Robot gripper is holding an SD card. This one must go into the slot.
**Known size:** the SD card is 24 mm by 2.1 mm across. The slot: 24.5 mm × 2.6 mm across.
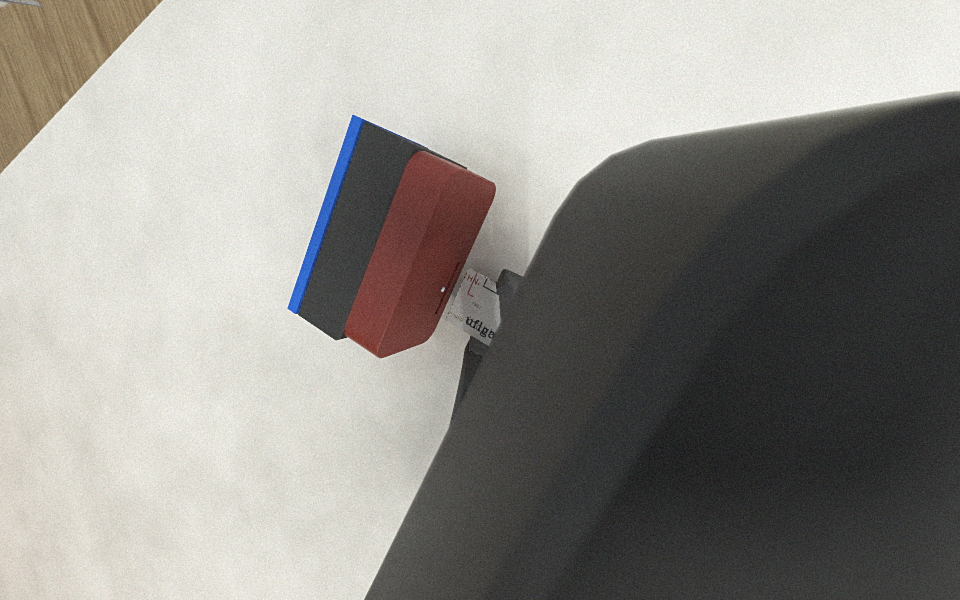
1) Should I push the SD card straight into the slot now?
Yes. It's lined up and straight, so slide it straight in.
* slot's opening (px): [447, 288]
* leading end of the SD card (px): [457, 294]
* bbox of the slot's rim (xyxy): [434, 261, 460, 314]
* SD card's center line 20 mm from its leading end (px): [498, 317]
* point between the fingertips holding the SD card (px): [496, 315]
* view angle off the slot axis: 69 deg
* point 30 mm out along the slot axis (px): [508, 324]
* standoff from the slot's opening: 5.1 mm
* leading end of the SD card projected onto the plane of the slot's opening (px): [447, 288]
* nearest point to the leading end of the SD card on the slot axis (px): [457, 294]
